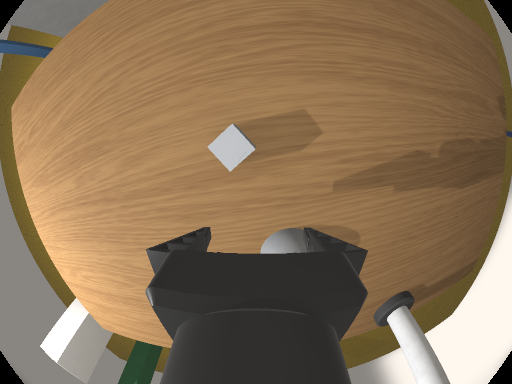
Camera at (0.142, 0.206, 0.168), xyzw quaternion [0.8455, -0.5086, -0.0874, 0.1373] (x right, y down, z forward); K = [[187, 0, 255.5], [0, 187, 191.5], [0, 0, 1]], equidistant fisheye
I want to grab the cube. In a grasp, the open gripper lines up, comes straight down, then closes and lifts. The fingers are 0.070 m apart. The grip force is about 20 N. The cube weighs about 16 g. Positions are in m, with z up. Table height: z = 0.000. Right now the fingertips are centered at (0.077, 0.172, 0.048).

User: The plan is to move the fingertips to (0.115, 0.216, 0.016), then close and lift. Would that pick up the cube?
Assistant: Yes
